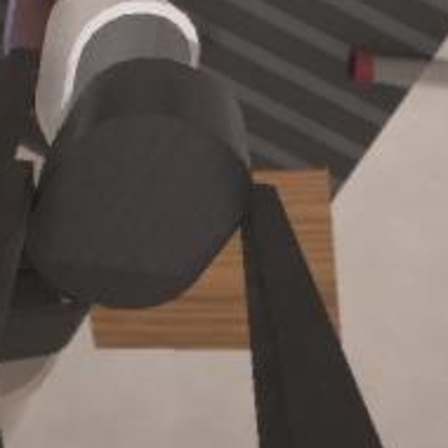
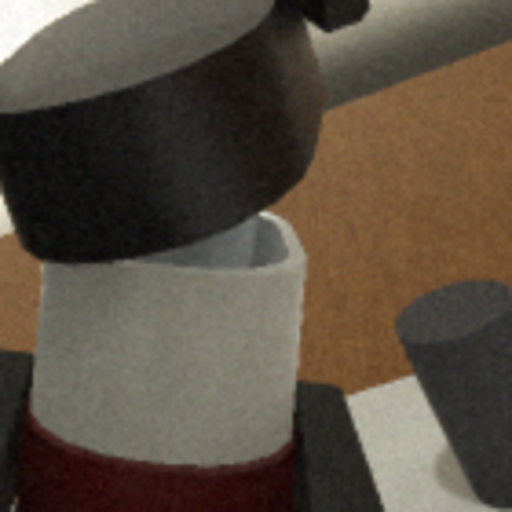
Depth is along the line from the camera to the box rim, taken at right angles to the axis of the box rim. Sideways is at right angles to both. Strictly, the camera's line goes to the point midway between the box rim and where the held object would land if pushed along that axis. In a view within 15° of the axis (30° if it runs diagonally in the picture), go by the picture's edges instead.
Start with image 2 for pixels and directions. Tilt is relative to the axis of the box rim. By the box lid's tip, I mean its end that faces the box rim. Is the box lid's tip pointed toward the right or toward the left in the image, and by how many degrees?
Toward the right, 22°
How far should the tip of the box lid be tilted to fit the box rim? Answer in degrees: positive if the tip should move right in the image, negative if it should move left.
-22°
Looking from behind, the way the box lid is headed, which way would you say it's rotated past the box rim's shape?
Clockwise.
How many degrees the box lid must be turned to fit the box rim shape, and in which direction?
14° counterclockwise
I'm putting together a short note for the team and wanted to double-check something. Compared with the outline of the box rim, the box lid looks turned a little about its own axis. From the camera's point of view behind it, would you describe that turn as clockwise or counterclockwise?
Clockwise
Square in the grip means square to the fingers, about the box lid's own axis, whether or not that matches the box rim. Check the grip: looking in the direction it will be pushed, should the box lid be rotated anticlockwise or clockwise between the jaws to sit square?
It should be rotated anticlockwise between the jaws.
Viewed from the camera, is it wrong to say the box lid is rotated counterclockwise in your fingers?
Yes
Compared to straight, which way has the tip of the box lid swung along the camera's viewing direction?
Away from the camera
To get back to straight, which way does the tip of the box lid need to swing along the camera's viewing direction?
Toward the camera
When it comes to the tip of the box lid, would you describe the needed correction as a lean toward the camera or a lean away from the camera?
Toward
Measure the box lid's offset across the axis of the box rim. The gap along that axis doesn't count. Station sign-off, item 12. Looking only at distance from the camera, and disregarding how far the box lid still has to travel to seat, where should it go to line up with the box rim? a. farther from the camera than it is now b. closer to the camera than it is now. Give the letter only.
a
